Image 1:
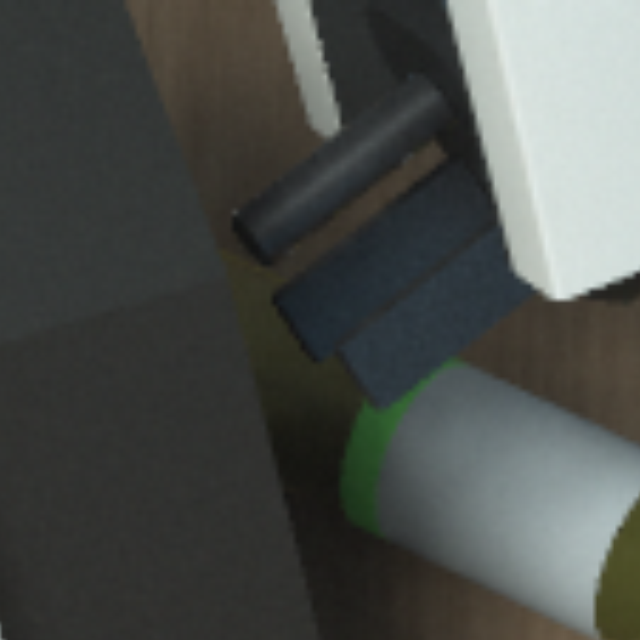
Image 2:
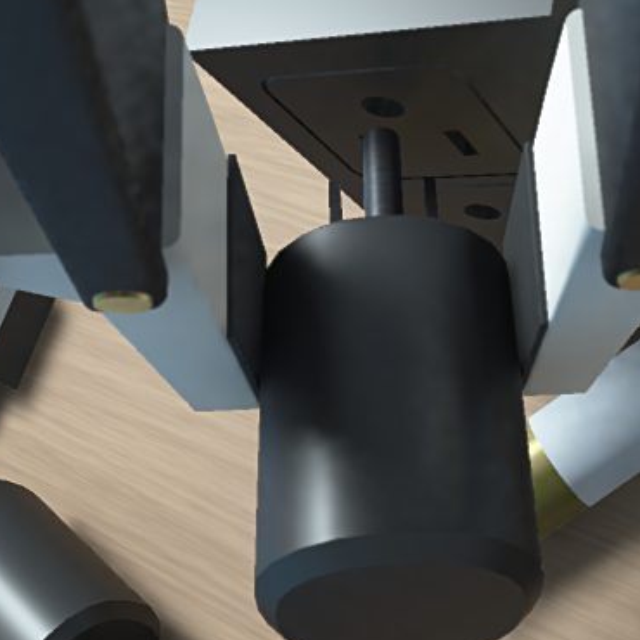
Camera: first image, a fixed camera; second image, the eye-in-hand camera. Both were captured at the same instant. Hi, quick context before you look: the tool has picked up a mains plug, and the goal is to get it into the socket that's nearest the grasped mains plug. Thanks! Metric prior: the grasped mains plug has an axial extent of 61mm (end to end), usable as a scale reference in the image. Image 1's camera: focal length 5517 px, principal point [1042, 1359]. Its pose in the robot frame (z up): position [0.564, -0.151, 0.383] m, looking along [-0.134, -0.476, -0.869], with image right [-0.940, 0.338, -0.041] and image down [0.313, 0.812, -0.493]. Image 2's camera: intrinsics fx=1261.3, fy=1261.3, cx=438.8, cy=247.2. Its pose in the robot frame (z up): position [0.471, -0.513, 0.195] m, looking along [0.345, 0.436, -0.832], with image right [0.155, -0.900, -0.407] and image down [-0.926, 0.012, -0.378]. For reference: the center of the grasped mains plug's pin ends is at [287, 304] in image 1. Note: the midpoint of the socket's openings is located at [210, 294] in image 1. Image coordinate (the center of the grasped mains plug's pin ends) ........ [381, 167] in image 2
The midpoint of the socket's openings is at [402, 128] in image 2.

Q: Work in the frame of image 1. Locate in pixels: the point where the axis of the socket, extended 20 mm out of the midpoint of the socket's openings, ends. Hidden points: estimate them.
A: [463, 218]
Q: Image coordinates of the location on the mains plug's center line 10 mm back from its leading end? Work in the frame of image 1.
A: [390, 224]
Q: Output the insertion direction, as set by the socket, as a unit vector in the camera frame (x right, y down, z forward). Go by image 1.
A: [-0.94, 0.31, -0.13]
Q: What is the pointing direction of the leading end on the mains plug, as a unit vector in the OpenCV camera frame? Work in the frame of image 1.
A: [-0.77, 0.63, -0.12]
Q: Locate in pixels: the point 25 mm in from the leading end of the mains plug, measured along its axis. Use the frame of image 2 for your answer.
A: [388, 323]
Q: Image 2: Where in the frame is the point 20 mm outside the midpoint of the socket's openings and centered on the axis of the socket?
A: [376, 268]
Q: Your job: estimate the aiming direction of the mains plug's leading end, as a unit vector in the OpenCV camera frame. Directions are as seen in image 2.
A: [-0.06, -0.79, 0.61]
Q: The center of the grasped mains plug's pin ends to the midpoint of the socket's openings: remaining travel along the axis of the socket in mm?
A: 5.2 mm
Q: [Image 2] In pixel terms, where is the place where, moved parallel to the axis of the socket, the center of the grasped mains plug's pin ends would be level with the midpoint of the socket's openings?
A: [388, 131]
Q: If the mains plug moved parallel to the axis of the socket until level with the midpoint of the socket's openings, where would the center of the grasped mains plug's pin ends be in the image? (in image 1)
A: [220, 324]
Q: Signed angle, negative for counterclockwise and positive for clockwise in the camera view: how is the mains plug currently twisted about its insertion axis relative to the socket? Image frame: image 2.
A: 24.6°
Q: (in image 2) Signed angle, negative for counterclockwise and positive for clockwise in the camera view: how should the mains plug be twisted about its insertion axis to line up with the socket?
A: -24.6°
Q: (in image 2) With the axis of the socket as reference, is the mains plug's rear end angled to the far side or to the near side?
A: near side
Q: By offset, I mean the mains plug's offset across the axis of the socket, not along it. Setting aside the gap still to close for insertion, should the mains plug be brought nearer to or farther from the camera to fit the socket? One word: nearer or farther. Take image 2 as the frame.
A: nearer
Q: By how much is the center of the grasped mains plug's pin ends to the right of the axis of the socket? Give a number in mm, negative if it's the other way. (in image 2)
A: -1.8
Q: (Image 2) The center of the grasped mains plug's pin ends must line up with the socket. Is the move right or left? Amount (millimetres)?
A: right, 1.8 mm
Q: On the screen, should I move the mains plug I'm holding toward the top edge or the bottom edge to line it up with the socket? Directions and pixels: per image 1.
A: top
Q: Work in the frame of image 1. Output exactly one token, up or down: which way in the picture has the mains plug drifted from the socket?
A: down
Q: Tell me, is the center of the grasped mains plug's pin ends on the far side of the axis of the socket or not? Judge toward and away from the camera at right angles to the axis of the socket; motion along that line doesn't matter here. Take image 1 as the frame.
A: no
